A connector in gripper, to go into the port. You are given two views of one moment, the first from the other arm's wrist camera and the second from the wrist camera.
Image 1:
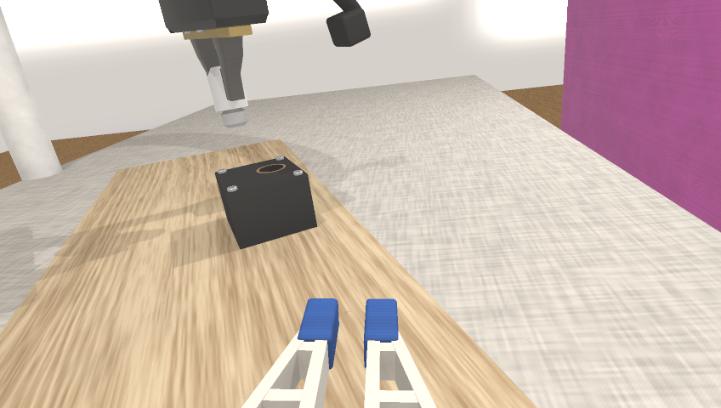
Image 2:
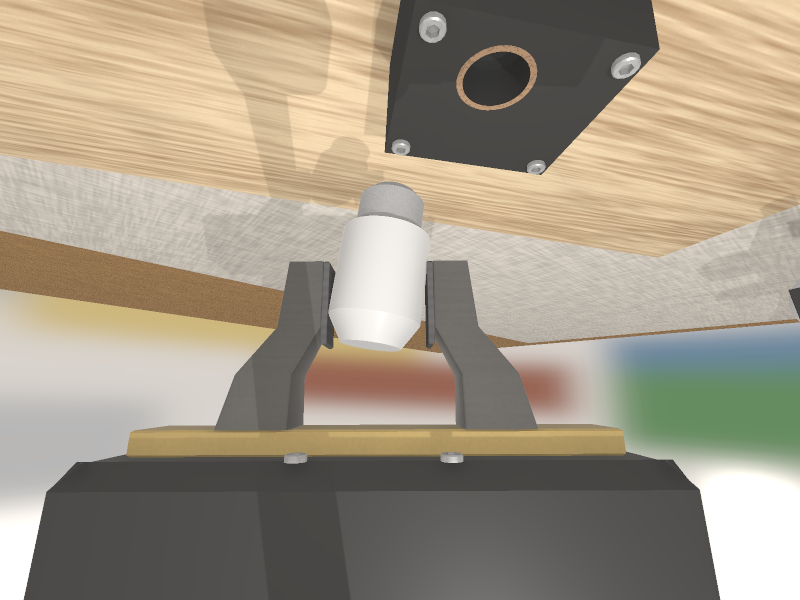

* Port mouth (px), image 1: (271,168)
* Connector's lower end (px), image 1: (236,126)
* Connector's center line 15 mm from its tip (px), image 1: (231,107)
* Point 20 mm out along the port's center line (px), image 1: (265,143)
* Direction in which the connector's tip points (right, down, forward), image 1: [0.16, 0.94, 0.30]
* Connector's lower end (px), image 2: (393,194)
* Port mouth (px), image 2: (495,80)
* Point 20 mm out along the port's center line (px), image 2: (497,139)
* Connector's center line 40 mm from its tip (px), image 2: (373,324)
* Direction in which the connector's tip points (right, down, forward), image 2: [0.13, -0.96, 0.26]
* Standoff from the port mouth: 32.3 mm
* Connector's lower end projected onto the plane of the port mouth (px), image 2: (398,104)
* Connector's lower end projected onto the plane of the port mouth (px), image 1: (246,165)

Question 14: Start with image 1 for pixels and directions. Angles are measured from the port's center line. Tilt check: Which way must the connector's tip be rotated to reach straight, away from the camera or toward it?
The tip must be rotated 5° away from the camera.

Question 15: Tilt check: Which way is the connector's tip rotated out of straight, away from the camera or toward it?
The tip is rotated 5° toward the camera.

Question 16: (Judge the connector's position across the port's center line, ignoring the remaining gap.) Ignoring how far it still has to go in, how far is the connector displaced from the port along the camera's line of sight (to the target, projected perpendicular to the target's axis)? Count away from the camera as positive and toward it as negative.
+24.1 mm

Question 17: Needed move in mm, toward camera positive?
24.1 mm

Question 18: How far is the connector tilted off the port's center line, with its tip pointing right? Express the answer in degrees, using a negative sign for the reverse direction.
+1
